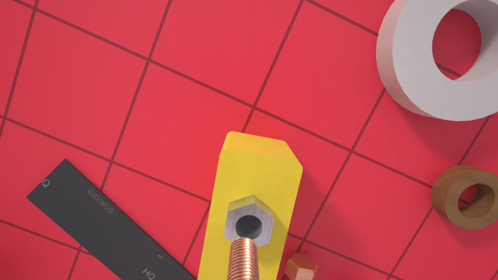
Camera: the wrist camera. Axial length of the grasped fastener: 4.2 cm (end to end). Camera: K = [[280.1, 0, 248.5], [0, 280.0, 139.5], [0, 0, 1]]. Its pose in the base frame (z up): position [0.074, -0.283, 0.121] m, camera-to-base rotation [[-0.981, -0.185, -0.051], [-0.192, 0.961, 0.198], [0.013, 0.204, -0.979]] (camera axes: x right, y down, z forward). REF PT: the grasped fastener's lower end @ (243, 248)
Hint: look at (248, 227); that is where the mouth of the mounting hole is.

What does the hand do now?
Shift the grasped fastener 1.7 mm right and 1.8 mm toward the camera. Then guide it straight in.
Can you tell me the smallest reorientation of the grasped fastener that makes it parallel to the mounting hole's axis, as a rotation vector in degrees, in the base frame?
[0, 0, 0]
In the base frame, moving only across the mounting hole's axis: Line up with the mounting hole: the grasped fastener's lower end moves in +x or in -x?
-x
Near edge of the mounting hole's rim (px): (248, 215)
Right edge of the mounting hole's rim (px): (262, 227)
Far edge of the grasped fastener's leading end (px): (243, 260)
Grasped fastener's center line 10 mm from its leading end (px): (243, 272)
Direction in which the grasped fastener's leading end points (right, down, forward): [-0.01, -0.20, 0.98]
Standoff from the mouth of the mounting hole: 8.7 mm
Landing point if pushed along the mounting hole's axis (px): (243, 232)
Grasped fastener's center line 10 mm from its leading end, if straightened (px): (243, 272)
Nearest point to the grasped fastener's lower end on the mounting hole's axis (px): (249, 243)
